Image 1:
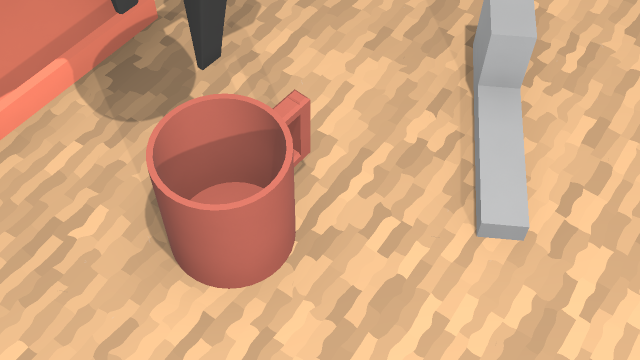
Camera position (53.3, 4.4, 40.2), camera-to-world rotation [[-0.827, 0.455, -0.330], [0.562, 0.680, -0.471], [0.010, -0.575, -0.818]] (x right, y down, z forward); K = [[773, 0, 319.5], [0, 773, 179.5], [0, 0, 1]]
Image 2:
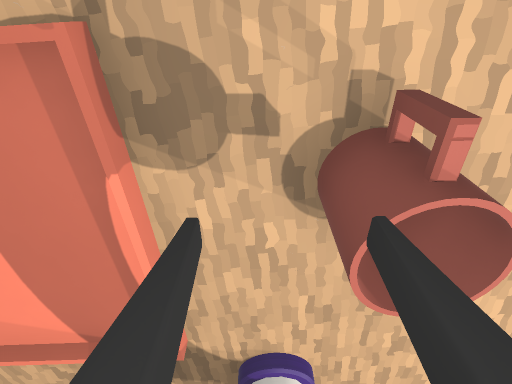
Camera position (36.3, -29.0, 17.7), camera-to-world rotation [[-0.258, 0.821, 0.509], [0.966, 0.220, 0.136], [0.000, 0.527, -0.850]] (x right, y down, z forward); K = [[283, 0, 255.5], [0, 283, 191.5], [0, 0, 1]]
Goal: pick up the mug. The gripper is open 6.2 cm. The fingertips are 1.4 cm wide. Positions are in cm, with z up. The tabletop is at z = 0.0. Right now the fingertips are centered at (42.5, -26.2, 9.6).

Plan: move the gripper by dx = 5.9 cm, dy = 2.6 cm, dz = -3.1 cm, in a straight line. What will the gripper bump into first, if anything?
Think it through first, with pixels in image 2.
Path of the gripper's tip: (284, 230) to (290, 281)
Height above the table: 9.6 cm to 6.5 cm
After 3.0 cm, a finger hits the mug at (364, 253).
Answer: The mug

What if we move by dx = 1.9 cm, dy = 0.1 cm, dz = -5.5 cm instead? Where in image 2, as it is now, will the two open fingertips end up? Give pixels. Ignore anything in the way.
(213, 194) and (323, 193)

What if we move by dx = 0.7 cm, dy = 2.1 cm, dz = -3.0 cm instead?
(252, 210) and (381, 209)

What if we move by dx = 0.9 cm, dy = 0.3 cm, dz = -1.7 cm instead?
(211, 222) and (353, 221)

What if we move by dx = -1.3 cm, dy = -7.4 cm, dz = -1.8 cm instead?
(13, 130) and (182, 128)

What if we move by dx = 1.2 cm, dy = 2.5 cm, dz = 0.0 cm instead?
(257, 265) and (411, 264)

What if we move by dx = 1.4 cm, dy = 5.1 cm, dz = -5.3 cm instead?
(299, 207) and (407, 206)

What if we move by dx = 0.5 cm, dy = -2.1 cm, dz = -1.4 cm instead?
(152, 208) and (304, 207)

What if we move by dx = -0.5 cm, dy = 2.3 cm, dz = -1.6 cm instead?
(263, 209) and (411, 207)
